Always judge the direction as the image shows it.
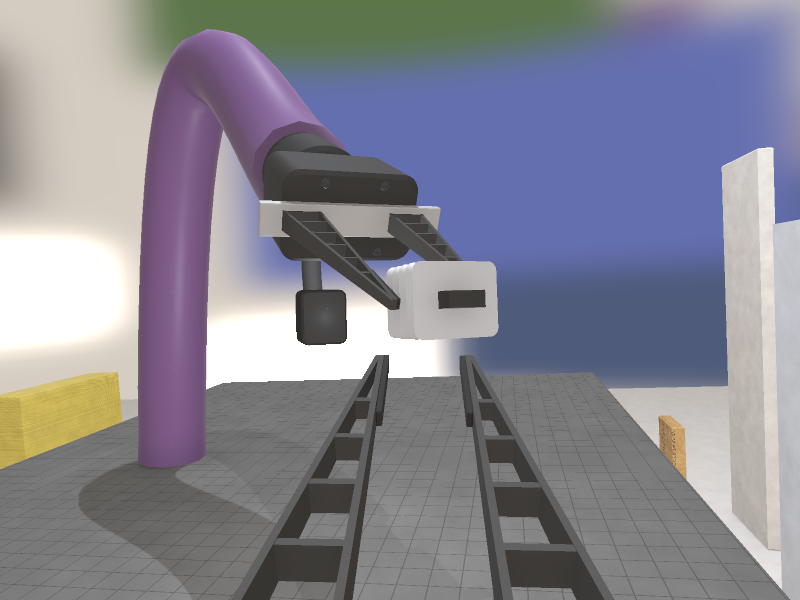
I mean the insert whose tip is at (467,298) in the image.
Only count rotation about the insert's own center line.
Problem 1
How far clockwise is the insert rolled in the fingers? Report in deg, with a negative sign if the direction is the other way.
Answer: 1
